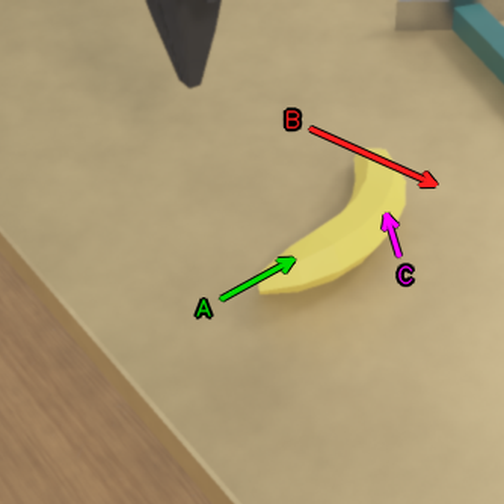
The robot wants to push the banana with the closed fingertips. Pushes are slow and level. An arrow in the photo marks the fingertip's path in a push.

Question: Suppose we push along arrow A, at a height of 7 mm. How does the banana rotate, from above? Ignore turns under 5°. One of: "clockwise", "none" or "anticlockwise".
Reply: none
